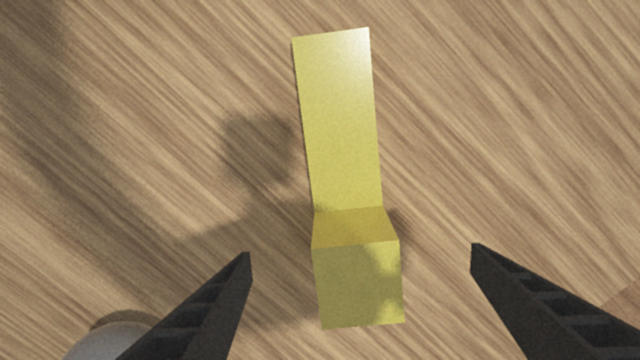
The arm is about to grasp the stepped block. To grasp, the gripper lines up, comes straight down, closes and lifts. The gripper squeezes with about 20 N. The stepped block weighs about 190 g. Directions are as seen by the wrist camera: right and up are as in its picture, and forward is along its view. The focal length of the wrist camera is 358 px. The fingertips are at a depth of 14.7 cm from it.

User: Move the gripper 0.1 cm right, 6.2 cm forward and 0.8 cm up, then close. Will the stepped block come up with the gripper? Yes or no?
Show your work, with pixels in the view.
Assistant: Open fingertips: (273, 226) and (427, 220)
Their height above the table: 3.6 cm
Way in: clear.
The fingers overlap it by 3.2 cm from their tips.
Width at the pads: 4.4 cm
Once gripped, the pads press on it head-on.
Weight: about 190 g
Center of mass: (349, 214), 0.2 cm horizontally from the middle of where it's gripped
The pads can hold that.
Answer: Yes

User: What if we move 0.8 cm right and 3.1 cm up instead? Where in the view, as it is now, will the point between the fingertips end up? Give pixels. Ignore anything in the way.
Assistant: (379, 187)

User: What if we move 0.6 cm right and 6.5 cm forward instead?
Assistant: (357, 237)

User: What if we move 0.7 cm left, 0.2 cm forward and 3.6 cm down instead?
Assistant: (341, 347)

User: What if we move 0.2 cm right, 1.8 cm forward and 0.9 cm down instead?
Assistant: (359, 273)

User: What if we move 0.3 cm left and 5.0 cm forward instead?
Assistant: (344, 240)

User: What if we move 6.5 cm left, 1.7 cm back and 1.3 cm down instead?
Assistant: (186, 308)

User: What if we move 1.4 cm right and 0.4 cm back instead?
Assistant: (396, 264)
